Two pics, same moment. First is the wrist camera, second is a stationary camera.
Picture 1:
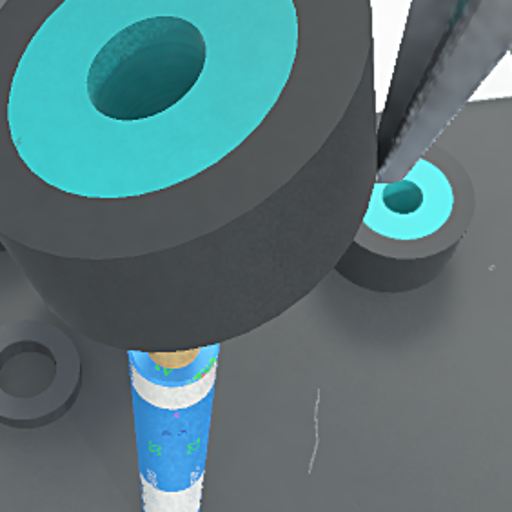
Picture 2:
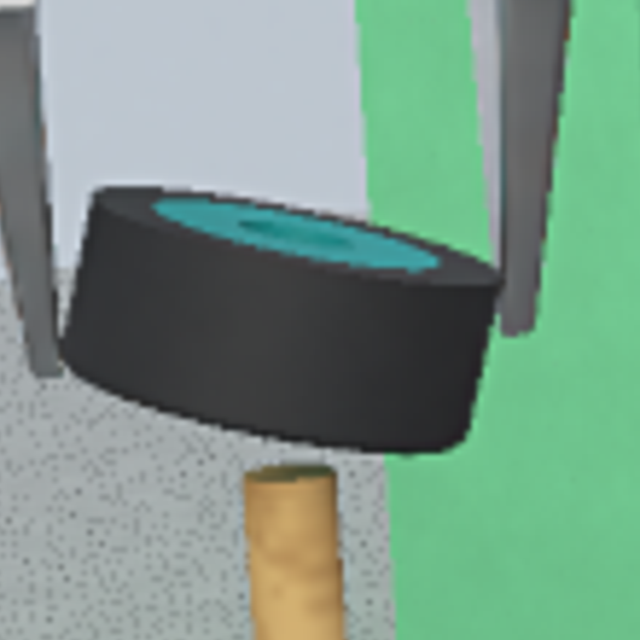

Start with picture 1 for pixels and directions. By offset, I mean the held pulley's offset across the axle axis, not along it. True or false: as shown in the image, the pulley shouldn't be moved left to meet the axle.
False
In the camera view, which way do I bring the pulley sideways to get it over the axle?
To the left
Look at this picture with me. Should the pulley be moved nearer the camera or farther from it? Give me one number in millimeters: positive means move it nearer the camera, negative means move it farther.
-6 mm
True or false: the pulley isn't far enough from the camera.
True
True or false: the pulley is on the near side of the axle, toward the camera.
True
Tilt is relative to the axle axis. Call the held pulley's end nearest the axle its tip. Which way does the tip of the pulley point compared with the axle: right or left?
Right
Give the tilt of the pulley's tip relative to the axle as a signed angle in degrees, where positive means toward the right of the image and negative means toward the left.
+16°
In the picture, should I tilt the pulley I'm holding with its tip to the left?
Yes
